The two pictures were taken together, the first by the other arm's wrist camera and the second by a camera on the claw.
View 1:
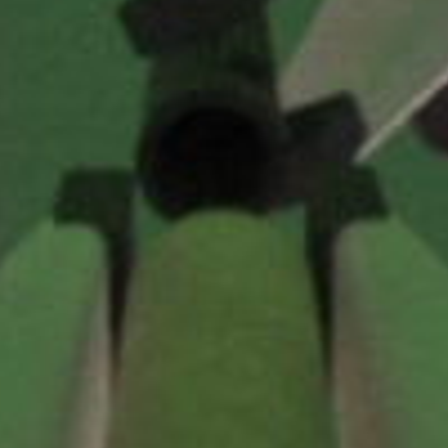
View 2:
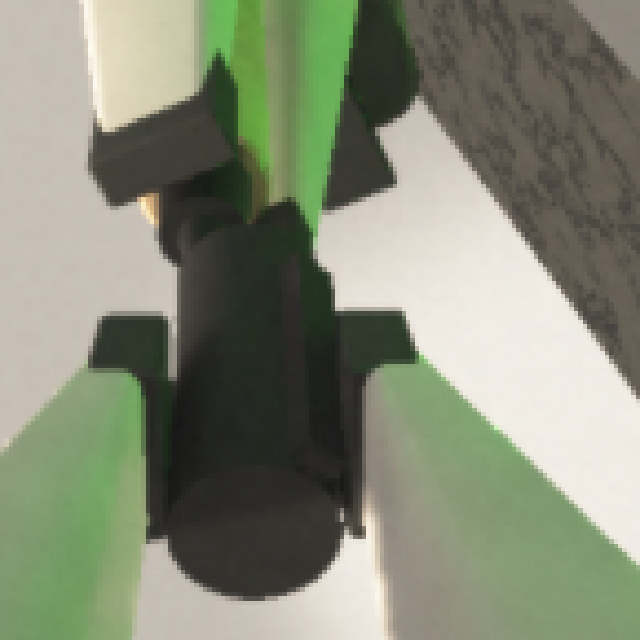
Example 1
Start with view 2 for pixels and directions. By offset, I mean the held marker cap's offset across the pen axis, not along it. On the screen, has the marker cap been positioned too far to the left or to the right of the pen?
It has been positioned too far to the right.
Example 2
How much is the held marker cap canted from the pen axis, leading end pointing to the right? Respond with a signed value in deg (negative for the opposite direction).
0
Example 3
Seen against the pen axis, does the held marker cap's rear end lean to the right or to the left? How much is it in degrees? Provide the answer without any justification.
0°
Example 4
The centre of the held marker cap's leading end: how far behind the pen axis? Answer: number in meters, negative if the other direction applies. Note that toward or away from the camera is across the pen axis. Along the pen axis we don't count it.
-0.001
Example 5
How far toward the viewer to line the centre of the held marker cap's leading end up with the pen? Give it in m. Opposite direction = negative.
-0.001
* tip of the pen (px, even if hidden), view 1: [220, 231]
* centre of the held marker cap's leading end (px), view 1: [211, 163]
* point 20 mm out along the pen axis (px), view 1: [219, 170]
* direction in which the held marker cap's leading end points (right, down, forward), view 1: [-0.05, 0.26, -0.97]
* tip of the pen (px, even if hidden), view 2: [202, 270]
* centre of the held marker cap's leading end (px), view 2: [250, 283]
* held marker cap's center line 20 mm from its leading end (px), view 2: [252, 401]
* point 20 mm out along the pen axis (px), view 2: [199, 384]
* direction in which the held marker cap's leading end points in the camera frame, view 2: [0.05, -0.49, 0.87]
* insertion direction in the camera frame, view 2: [0.05, -0.49, 0.87]
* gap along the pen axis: 0.005 m
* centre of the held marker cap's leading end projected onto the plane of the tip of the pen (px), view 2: [249, 258]
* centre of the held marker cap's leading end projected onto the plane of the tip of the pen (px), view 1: [211, 178]
